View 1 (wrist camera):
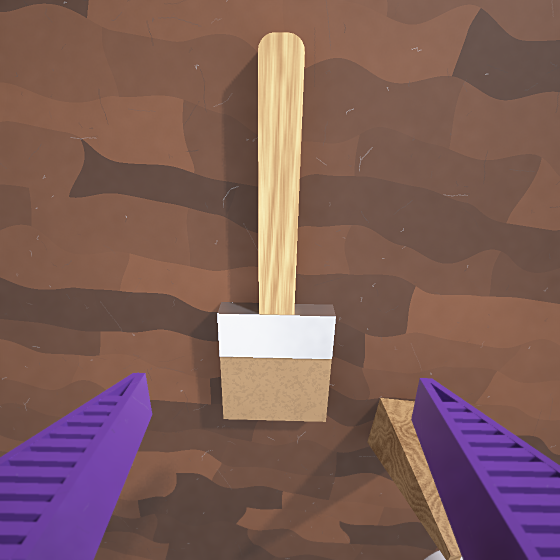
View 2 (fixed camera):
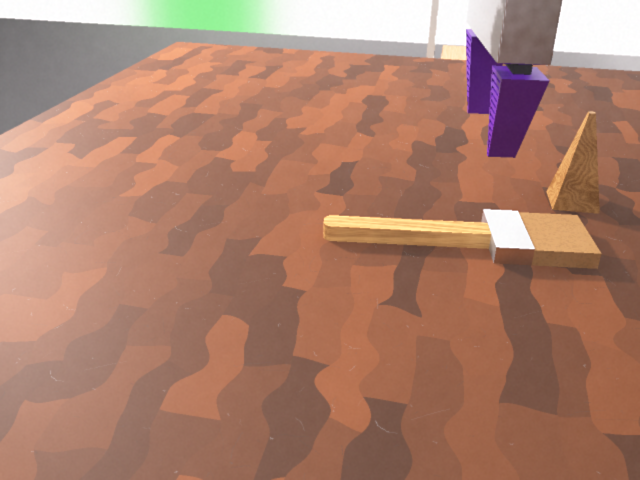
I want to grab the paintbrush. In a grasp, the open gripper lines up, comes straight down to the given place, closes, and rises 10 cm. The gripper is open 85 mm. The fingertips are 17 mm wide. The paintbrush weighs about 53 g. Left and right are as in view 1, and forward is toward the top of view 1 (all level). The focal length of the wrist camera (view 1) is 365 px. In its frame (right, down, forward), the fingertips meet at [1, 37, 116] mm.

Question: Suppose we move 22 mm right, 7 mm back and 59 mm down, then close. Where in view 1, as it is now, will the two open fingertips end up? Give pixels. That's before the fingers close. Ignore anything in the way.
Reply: [239, 320] and [419, 323]

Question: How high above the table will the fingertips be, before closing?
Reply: 24 mm

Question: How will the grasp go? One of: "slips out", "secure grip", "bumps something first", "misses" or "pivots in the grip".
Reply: misses
